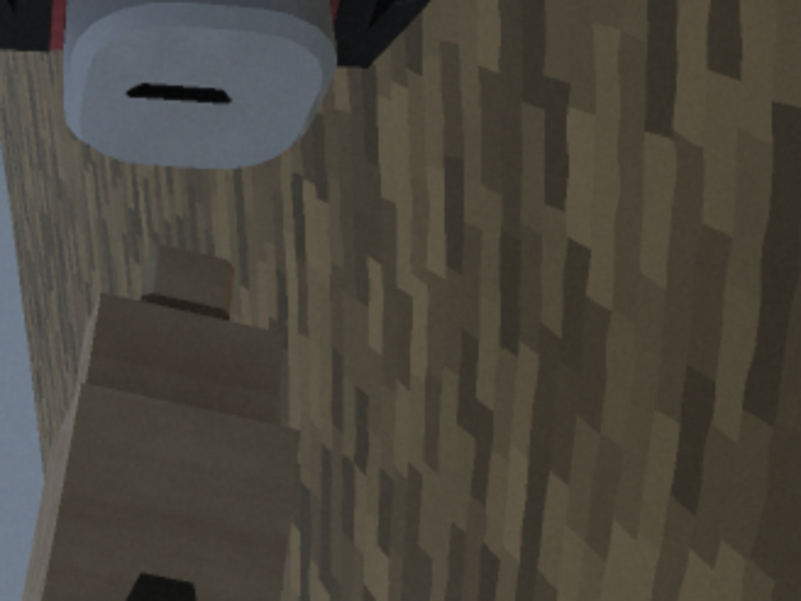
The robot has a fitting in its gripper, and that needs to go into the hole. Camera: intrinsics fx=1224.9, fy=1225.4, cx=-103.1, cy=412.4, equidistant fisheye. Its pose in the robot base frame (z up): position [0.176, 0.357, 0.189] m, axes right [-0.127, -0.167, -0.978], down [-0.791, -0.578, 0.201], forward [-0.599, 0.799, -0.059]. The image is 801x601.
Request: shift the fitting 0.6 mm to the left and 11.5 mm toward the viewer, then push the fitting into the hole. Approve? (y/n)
No. Swing the fitting's rear end 8.1° to the right and 2.2° away from the viewer, pivoting on its tip. Twist it 3.3° anticlockwise, as seen from its rear end. Then make that move, and guide it straight in.
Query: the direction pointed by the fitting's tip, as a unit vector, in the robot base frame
[0.52, 0.75, -0.41]
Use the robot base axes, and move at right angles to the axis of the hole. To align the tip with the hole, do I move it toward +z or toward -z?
+z
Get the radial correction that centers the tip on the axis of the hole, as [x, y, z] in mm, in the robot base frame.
[9.5, -5.7, 3.0]
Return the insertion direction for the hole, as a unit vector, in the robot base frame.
[0.55, 0.79, -0.27]
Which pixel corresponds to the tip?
[193, 254]
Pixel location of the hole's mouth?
[179, 93]
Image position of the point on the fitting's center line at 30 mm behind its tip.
[144, 586]
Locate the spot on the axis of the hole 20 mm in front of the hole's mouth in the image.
[187, 312]
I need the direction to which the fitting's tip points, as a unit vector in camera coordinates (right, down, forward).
[0.21, -0.93, 0.31]
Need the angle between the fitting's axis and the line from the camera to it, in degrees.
62.0°
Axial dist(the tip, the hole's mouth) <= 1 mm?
no
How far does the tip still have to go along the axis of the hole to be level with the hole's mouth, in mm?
9.5 mm
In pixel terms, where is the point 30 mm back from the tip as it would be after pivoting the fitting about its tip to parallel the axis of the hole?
[196, 593]
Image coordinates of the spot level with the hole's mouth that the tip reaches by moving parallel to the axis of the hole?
[189, 162]
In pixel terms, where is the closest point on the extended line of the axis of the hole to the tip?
[184, 192]
